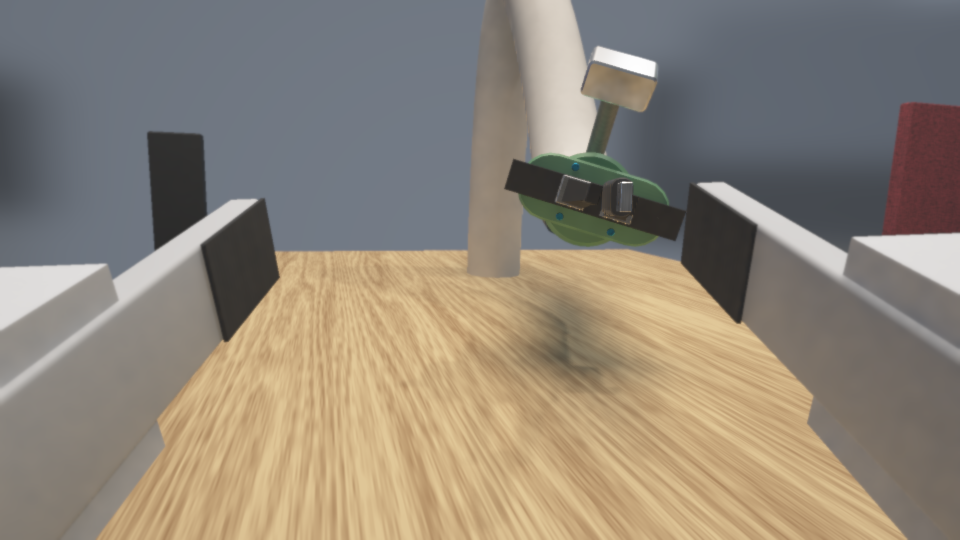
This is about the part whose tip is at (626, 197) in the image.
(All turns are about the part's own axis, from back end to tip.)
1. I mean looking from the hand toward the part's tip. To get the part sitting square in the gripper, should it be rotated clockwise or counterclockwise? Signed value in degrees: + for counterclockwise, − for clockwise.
+16
